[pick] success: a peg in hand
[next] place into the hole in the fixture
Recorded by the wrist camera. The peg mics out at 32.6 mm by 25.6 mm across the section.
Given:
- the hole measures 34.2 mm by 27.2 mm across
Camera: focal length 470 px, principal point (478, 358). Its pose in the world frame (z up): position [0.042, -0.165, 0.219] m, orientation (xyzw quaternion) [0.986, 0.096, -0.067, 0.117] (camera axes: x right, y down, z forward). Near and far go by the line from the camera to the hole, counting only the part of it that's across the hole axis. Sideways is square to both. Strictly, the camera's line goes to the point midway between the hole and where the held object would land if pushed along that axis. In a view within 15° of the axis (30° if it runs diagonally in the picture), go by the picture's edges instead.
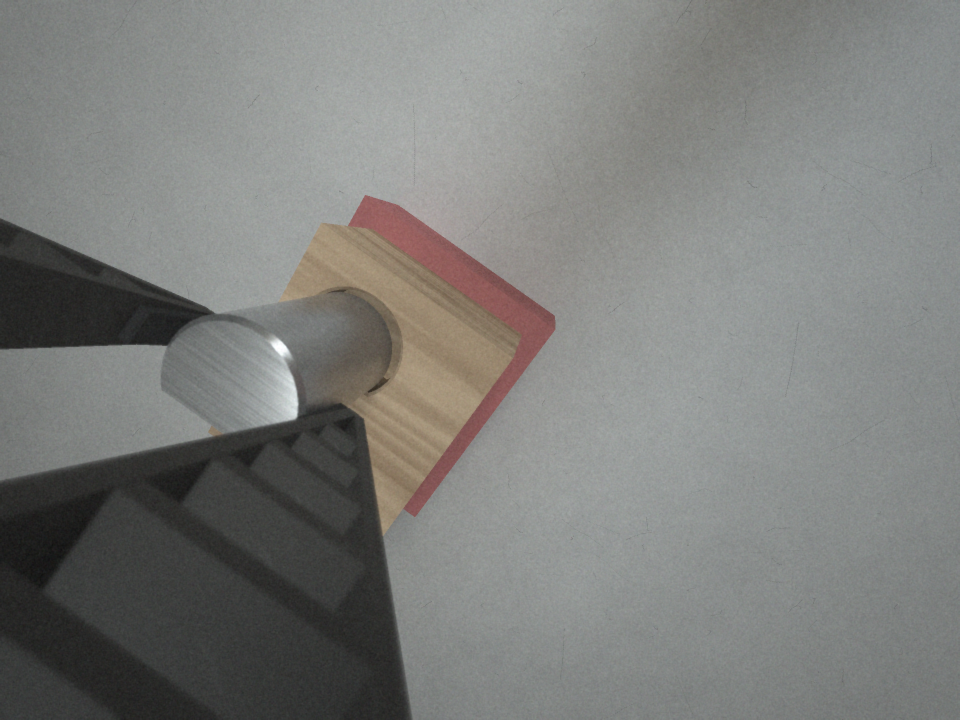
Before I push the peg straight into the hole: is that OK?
Yes. It's lined up and straight, so guide it straight in.
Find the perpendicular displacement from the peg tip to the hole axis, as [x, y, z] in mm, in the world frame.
[0.7, -0.1, 0.0]
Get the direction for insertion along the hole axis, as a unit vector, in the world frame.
[0.00, 0.00, -1.00]
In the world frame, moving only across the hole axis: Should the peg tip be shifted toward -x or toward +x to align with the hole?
+x
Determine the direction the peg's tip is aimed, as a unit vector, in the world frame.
[0.00, 0.00, -1.00]
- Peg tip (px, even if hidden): (343, 344)
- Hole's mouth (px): (347, 344)
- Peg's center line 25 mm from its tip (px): (301, 362)
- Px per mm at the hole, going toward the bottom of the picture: 3.2
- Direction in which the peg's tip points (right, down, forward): [0.16, -0.22, 0.96]
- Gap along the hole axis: 1.7 mm
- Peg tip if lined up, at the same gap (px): (345, 345)
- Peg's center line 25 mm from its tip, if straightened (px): (302, 362)
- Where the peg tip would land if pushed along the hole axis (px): (345, 343)
